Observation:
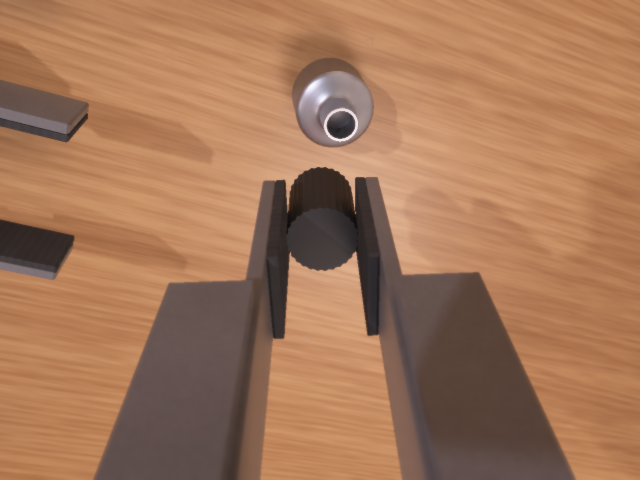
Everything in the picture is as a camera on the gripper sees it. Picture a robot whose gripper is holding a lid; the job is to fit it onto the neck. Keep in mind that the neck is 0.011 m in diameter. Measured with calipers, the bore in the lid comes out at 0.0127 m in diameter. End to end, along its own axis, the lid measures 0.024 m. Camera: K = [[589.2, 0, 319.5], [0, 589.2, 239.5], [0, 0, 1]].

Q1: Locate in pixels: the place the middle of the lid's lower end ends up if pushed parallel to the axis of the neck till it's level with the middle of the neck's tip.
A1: (307, 143)
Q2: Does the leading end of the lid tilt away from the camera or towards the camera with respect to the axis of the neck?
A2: Away
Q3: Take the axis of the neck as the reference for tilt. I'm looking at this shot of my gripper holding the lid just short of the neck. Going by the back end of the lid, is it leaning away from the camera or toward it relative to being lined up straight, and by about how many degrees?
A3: Toward the camera, 3°
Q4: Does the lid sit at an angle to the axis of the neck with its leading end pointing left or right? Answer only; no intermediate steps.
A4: Right
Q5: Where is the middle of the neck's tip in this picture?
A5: (341, 125)
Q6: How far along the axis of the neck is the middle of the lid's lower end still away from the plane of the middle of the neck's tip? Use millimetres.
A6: 37.0 mm
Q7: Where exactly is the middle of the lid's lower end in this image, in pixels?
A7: (320, 196)
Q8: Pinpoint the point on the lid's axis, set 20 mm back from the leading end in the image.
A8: (322, 232)
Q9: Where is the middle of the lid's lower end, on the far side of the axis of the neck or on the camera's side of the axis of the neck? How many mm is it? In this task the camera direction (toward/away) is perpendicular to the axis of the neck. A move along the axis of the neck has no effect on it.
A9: Far side, 2.0 mm
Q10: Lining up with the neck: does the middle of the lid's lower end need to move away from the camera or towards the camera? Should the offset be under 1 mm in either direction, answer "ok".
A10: Towards
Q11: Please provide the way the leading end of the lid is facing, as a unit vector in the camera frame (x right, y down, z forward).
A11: [-0.01, -0.49, 0.87]
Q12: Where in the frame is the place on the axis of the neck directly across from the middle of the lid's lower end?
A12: (361, 174)
